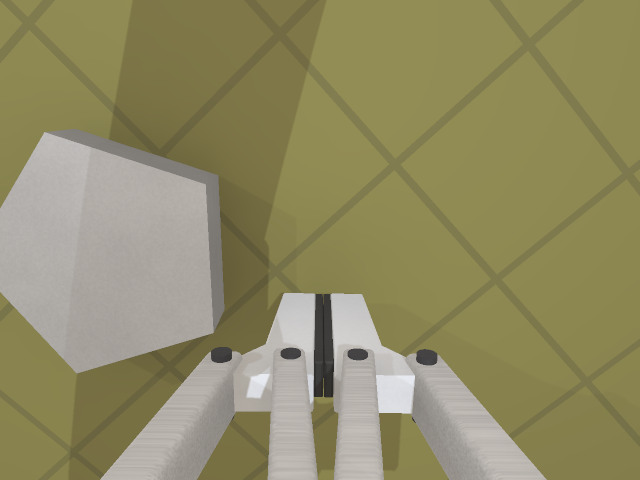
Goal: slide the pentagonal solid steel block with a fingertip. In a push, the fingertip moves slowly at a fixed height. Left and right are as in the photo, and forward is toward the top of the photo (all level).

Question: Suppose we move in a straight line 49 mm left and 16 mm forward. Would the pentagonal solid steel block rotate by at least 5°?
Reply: No
